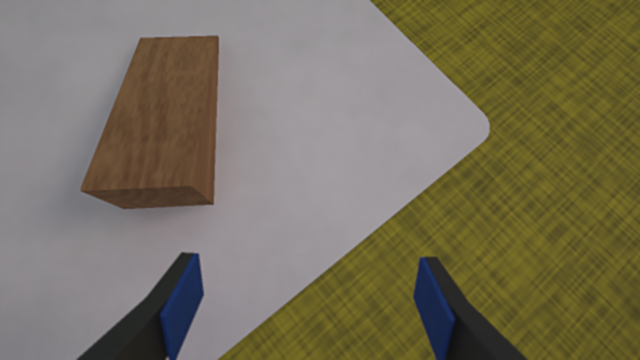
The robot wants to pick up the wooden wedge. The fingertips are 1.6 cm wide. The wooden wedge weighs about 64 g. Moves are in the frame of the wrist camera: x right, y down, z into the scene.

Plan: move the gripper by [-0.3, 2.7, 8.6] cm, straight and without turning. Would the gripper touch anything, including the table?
Yes.

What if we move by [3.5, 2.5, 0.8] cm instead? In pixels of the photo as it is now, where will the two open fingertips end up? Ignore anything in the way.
[312, 341] and [510, 343]

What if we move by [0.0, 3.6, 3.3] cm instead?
[229, 339] and [394, 341]
